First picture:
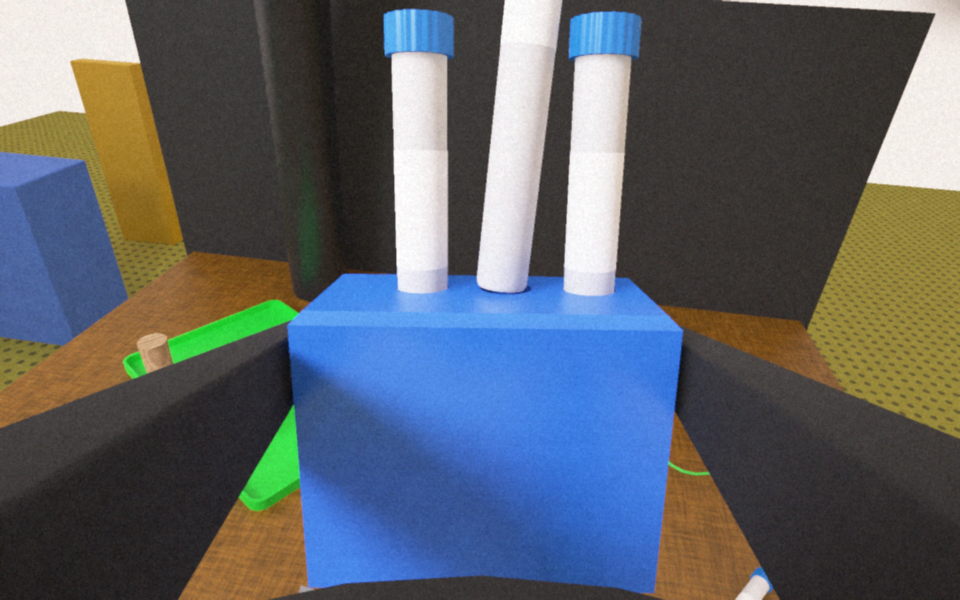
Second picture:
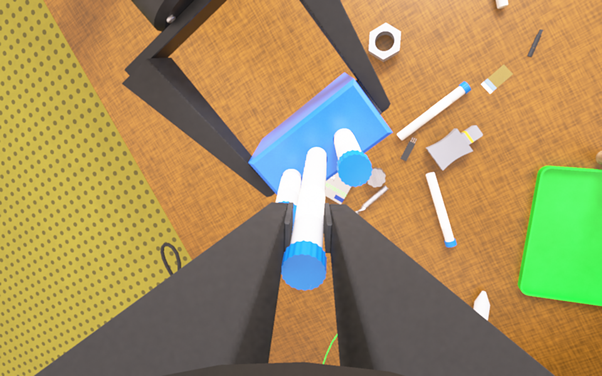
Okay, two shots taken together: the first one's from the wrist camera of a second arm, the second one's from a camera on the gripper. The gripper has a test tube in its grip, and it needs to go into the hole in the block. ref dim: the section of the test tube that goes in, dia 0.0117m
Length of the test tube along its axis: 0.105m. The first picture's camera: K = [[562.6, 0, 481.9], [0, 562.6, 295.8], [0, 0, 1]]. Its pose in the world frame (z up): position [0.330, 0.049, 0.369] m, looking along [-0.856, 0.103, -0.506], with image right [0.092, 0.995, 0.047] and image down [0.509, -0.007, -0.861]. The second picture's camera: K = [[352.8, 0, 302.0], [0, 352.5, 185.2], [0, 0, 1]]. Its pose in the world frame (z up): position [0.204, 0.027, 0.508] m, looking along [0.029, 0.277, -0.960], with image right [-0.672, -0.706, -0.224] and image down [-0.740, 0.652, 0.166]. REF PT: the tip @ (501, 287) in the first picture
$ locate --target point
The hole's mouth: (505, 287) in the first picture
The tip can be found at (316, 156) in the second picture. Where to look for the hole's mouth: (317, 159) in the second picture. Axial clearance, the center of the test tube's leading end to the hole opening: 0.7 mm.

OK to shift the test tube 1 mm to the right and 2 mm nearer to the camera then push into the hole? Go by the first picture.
No. That move goes the wrong way. Tilt the test tube's back end 5° to the left and 2° nearer to the camera, pivoting on its tip. Move the test tube 1 mm to the right and 2 mm further from the camera. Then guide it straight in.
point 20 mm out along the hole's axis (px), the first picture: (507, 202)
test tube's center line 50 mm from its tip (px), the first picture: (527, 58)
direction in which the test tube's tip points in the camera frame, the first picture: [-0.10, 0.97, 0.22]
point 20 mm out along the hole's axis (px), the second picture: (317, 169)
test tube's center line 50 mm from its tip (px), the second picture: (312, 194)
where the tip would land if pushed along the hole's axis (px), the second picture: (316, 155)
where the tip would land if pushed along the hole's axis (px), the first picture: (501, 289)
